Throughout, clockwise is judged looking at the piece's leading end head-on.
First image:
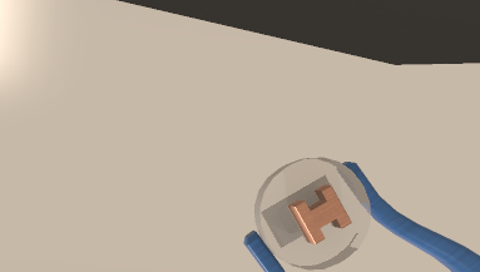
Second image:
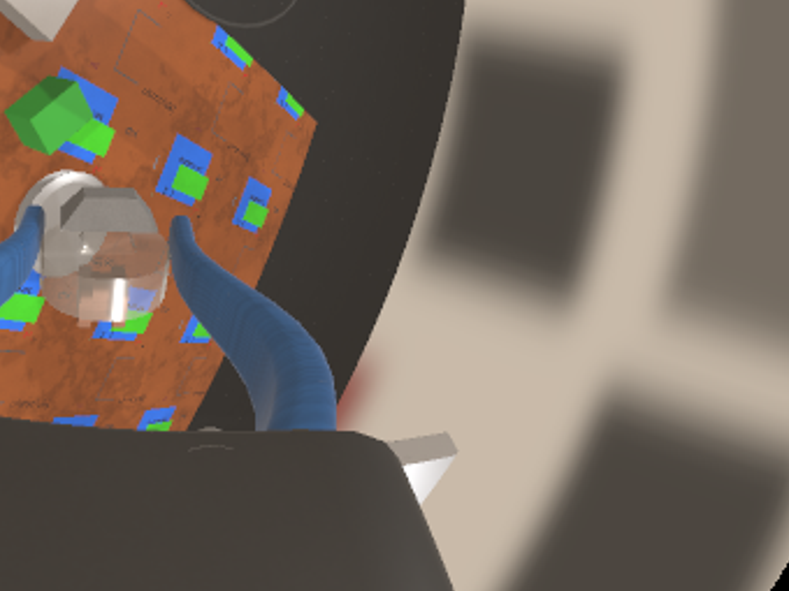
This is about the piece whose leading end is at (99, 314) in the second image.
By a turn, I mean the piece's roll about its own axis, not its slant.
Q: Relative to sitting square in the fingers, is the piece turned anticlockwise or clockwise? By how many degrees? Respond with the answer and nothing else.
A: Clockwise, 7°
